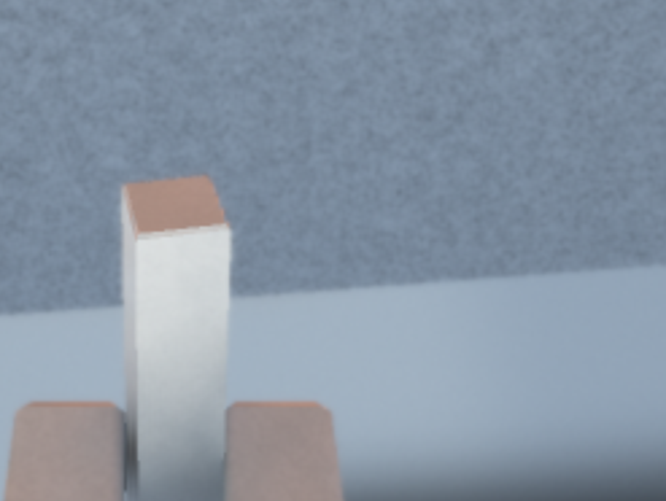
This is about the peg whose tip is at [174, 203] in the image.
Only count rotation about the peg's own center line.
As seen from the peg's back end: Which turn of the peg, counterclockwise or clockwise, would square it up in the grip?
counterclockwise

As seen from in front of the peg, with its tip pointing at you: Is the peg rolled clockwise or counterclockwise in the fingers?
counterclockwise
